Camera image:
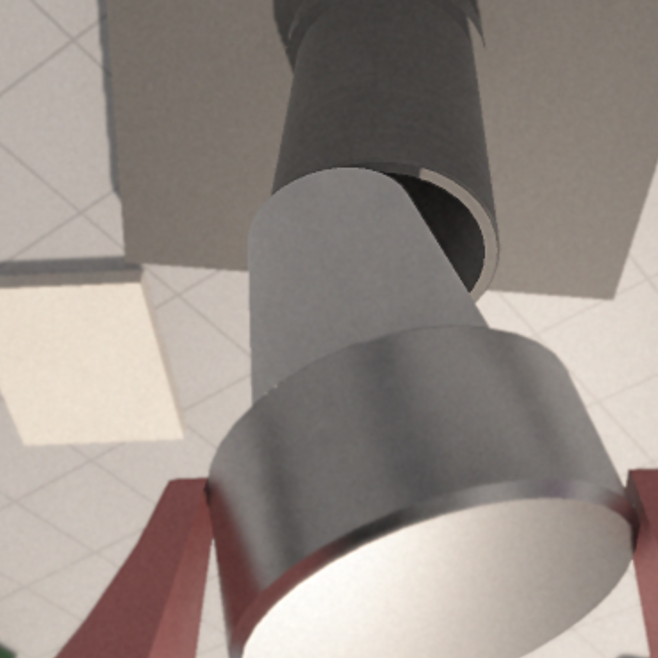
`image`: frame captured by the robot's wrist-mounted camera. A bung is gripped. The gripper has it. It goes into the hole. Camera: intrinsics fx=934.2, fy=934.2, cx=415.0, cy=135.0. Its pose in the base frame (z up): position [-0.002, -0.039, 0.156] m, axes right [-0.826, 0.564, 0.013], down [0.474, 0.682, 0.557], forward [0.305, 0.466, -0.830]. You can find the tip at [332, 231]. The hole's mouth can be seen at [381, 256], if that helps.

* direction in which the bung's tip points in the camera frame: [-0.27, -0.63, 0.73]
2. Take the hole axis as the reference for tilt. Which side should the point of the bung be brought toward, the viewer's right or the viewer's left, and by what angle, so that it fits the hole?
The viewer's right, 16°
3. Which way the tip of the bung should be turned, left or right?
It should be turned to the right.
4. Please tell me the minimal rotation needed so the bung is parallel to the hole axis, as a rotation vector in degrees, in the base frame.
[14, 9, 0]
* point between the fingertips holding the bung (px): [419, 489]
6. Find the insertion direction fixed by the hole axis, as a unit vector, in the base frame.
[0.00, 0.00, -1.00]
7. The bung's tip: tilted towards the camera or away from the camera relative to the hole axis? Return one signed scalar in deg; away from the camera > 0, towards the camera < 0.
-5
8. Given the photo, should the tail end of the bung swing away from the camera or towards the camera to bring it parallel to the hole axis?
towards
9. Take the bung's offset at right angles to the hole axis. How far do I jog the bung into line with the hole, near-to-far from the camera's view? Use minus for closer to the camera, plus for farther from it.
+6.2 mm
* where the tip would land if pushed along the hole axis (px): [333, 215]
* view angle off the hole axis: 41 degrees
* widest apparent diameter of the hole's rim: 207 px
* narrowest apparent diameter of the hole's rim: 157 px
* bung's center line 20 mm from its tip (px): [371, 363]
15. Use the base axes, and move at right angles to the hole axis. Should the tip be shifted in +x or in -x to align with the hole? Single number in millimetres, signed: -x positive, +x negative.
1.0
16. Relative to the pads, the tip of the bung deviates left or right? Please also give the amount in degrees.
15 degrees left
